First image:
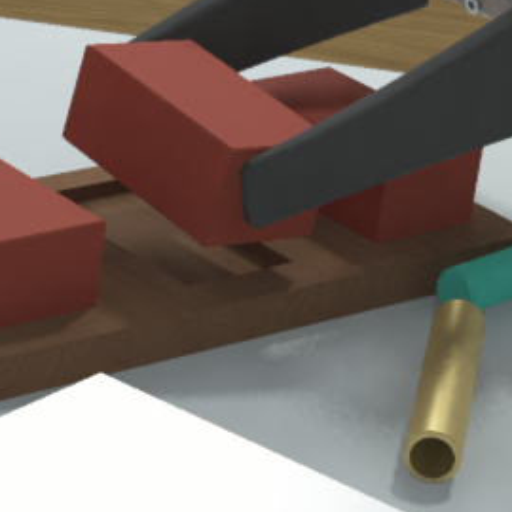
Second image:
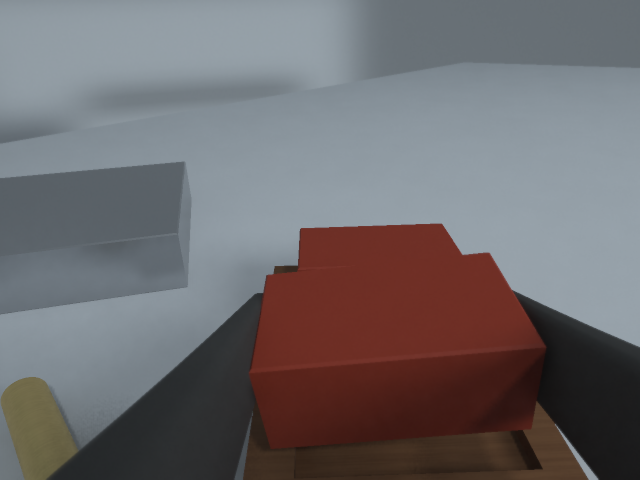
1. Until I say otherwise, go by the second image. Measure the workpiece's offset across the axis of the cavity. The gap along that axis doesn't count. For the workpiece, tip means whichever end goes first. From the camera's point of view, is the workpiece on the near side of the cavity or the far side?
The near side.
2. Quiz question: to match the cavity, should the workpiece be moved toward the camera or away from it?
Away from it
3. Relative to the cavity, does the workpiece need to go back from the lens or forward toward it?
Back from the lens, 1.2 mm.
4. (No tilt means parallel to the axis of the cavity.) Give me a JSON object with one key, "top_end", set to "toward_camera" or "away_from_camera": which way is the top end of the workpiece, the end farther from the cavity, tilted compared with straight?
{"top_end": "toward_camera"}
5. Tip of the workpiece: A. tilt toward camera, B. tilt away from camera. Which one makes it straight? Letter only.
A
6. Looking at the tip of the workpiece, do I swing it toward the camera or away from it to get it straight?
Toward
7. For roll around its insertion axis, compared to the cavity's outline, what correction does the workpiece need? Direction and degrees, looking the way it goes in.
Counterclockwise 1.6°
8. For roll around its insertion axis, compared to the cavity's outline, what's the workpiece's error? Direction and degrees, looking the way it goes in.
Clockwise 1.6°
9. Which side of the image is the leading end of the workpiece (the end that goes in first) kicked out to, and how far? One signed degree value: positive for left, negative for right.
-4.4°
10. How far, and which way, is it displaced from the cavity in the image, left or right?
4.2 mm left
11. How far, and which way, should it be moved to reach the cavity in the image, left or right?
4.2 mm right
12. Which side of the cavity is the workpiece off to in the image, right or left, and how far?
Left, 4.2 mm
